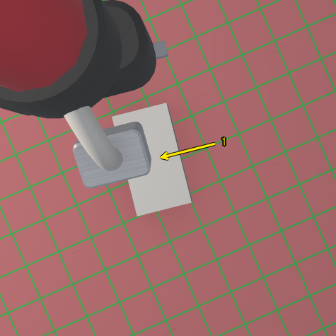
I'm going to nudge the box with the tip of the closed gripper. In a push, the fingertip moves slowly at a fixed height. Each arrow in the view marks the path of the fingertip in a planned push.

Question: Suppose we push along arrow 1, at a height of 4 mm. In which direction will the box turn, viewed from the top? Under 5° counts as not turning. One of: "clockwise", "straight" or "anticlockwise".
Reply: straight
